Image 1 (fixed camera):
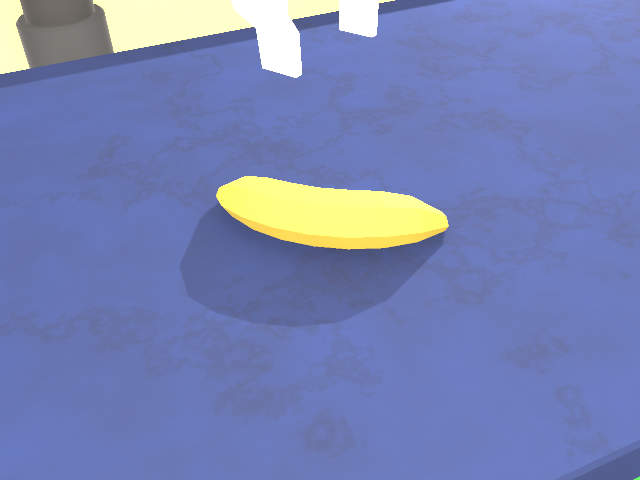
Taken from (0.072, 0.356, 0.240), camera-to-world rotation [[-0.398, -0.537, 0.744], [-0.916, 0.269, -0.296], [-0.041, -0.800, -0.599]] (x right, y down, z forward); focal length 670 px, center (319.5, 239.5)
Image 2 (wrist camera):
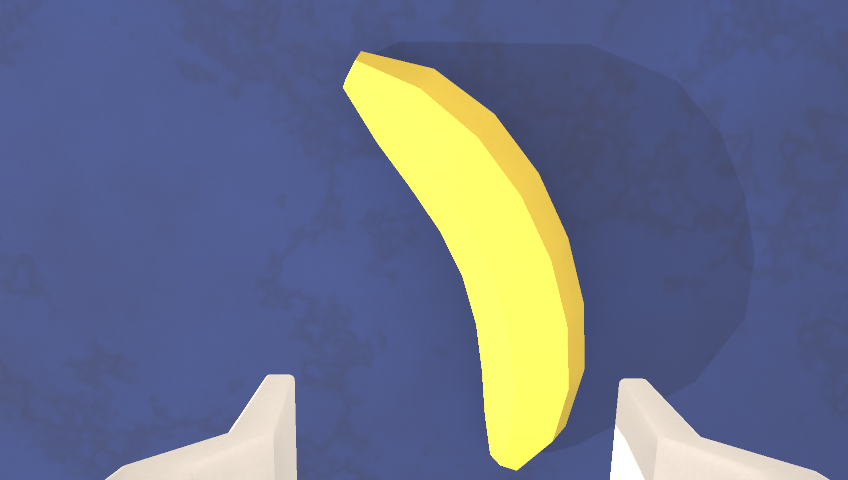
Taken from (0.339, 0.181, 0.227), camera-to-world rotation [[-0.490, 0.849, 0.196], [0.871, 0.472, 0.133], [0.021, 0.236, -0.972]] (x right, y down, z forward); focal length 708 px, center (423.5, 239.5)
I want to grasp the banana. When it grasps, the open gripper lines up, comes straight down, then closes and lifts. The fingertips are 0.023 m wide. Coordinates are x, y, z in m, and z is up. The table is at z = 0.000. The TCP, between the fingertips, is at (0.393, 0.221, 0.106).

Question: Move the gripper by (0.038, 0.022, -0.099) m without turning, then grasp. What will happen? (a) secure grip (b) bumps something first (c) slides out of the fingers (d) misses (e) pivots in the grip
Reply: b

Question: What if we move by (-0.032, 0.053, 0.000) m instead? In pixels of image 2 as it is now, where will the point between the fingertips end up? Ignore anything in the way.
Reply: (783, 418)

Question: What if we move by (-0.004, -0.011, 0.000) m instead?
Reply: (413, 391)

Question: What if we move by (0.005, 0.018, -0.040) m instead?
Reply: (499, 401)
